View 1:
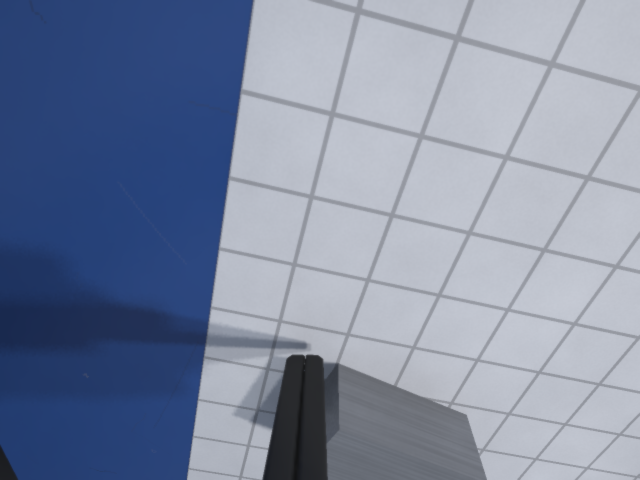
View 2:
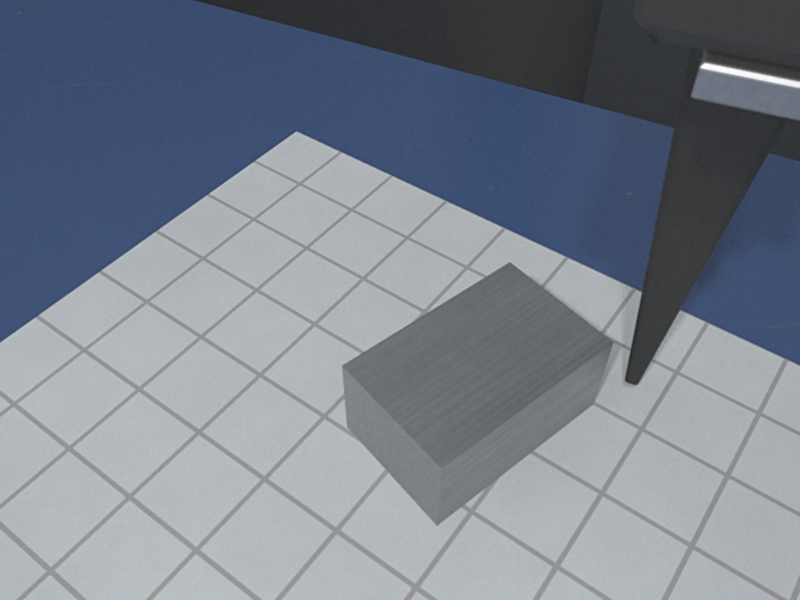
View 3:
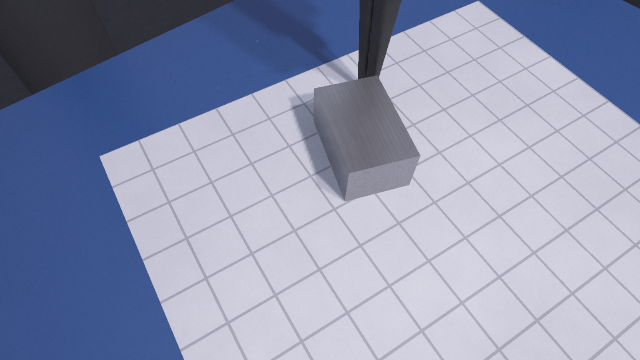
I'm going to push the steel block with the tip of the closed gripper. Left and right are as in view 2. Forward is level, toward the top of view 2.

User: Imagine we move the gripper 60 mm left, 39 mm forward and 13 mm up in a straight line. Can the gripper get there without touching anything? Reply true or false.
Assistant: false
